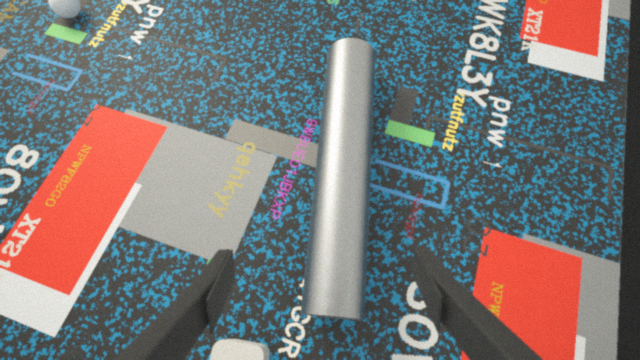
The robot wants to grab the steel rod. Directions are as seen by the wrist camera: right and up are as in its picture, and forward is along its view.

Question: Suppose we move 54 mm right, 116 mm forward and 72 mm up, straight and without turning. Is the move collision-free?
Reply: No.

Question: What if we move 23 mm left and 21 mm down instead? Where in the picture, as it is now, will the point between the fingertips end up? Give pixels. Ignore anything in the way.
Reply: (263, 315)

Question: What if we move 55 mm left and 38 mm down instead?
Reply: (181, 359)

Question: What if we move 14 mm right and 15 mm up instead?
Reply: (361, 222)

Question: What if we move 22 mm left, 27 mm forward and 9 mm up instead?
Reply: (274, 230)

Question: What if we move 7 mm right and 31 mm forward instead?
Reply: (338, 247)

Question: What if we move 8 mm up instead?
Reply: (323, 242)

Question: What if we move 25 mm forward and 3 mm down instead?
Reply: (323, 256)

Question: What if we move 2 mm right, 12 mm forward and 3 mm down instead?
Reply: (329, 263)
